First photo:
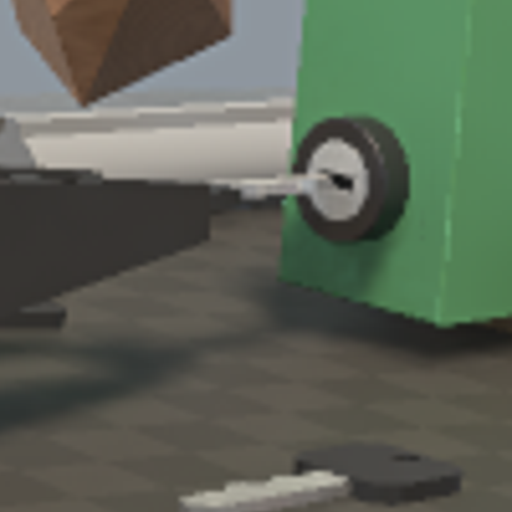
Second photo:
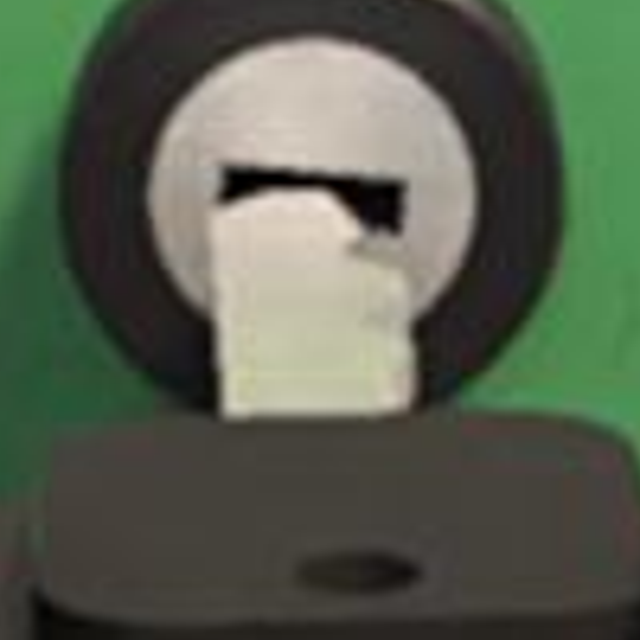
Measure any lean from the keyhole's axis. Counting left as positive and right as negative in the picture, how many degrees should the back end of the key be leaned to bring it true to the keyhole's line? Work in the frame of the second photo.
3°

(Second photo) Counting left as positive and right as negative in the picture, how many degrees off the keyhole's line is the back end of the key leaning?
-3°

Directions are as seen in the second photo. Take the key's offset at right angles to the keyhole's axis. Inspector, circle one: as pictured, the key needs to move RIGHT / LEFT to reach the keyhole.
Right

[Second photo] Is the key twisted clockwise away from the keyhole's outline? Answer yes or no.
No

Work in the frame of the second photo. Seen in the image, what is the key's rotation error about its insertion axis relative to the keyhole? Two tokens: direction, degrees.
anticlockwise 6
